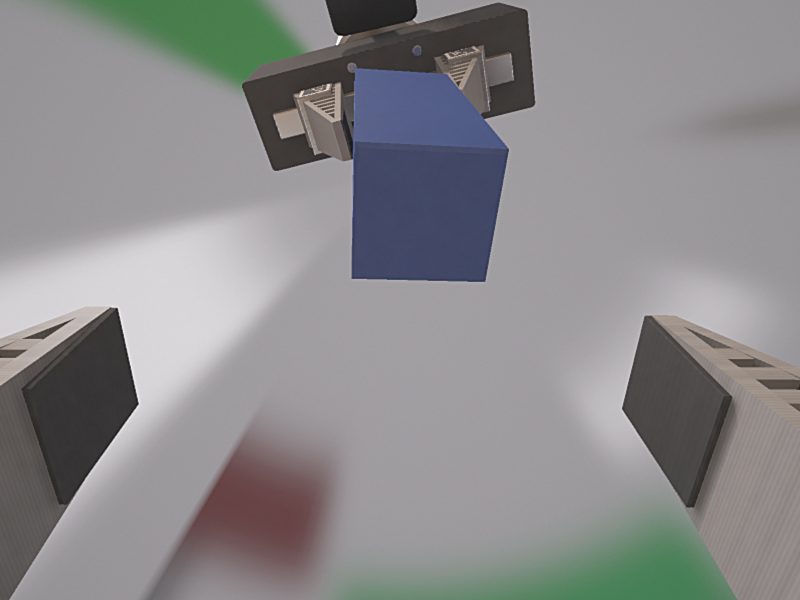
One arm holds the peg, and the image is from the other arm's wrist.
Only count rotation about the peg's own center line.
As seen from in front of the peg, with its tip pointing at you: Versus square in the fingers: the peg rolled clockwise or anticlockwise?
clockwise
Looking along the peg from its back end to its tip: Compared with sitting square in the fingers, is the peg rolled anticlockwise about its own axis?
yes
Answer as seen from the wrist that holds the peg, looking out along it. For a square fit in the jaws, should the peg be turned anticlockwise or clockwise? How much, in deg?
clockwise, 17°
